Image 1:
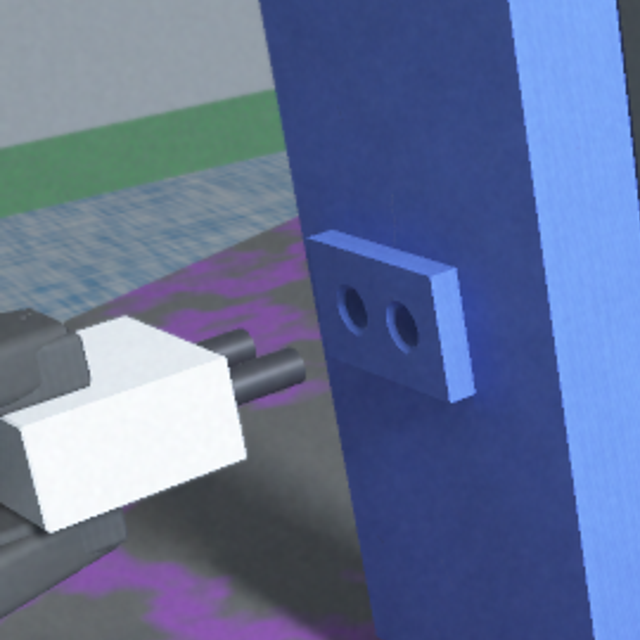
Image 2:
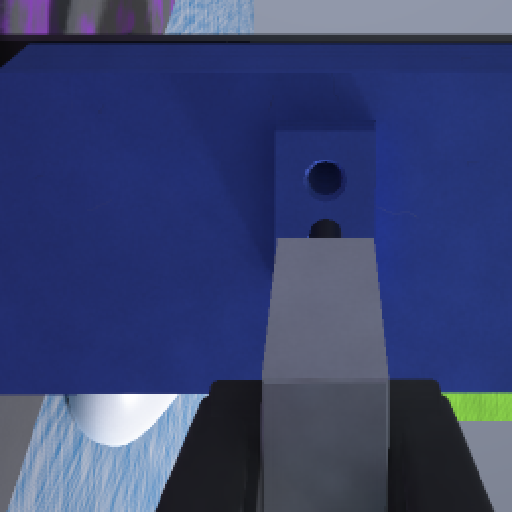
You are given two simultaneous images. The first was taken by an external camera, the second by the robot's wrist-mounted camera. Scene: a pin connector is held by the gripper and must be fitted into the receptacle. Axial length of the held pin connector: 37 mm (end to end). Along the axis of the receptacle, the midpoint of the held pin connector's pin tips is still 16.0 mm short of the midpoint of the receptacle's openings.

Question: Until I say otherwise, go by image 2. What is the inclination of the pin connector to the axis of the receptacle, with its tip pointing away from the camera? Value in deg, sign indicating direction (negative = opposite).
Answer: 0
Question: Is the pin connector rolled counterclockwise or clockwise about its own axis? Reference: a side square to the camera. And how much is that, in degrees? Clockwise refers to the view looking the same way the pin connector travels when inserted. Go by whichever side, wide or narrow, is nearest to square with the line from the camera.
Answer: 0°
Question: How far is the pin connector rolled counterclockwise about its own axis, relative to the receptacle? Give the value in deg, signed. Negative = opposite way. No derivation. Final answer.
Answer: 0
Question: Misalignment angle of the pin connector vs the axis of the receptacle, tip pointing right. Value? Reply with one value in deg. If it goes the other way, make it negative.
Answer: 0
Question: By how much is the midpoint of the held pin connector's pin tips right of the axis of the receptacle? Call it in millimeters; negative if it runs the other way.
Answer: 0
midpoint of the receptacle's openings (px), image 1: (376, 318)
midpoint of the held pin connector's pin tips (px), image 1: (270, 354)
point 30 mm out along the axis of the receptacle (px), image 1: (170, 390)
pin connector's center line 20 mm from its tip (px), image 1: (125, 405)
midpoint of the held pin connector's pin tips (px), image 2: (325, 273)
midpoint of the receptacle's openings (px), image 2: (325, 215)
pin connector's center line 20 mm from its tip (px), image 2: (325, 373)
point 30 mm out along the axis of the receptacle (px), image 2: (324, 338)
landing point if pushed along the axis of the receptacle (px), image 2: (325, 215)
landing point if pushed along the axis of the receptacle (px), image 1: (376, 317)
